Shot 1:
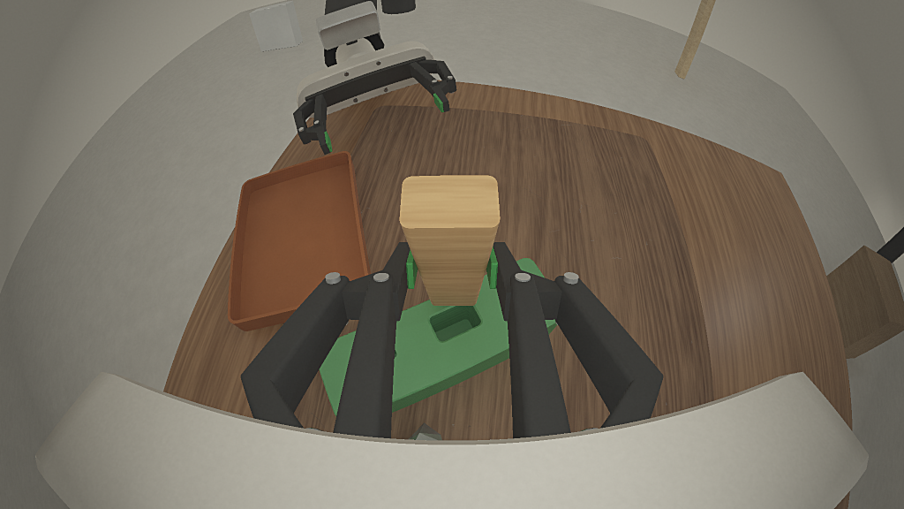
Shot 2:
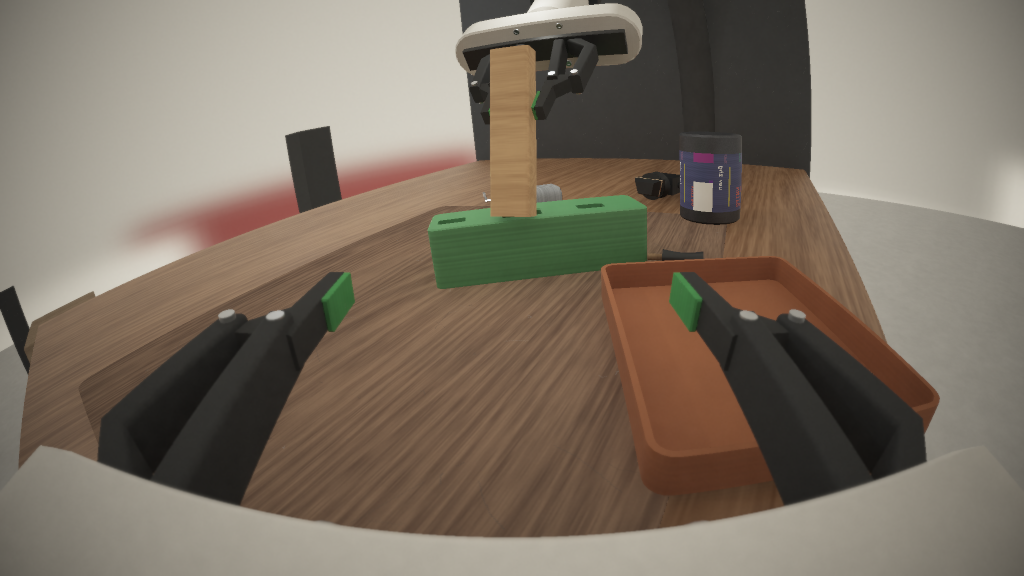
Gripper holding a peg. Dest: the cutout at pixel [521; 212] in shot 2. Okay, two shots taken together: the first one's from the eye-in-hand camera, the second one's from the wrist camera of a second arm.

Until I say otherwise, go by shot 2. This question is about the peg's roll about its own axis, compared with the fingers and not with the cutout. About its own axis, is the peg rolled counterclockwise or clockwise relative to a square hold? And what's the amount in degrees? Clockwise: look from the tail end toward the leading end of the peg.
0°
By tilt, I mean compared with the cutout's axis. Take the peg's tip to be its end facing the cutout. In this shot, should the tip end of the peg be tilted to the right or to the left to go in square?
It should be tilted to the right.
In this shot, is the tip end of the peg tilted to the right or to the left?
It's tilted to the left.
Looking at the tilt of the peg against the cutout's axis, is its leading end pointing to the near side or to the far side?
Near side
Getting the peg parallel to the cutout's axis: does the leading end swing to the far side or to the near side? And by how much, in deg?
Far side, 11°
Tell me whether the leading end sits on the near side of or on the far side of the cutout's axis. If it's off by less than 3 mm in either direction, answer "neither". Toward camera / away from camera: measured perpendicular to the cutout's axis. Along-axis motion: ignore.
Near side
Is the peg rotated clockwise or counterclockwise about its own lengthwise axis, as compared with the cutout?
Clockwise
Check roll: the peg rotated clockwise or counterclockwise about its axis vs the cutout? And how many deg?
Clockwise, 26°
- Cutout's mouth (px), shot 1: [455, 320]
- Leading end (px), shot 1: [453, 292]
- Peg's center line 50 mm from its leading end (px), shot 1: [452, 265]
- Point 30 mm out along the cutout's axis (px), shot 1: [455, 298]
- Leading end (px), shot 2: [513, 216]
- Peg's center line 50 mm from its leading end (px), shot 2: [513, 136]
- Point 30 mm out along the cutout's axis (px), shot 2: [517, 167]
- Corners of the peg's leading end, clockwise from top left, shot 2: [489, 216], [499, 215], [537, 215], [529, 216]
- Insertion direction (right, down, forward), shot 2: [0.10, 0.92, 0.39]
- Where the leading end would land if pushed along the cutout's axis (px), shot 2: [513, 219]
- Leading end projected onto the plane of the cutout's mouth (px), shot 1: [453, 293]
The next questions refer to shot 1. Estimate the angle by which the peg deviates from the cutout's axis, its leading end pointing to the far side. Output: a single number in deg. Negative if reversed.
12
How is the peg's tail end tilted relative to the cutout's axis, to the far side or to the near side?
Near side
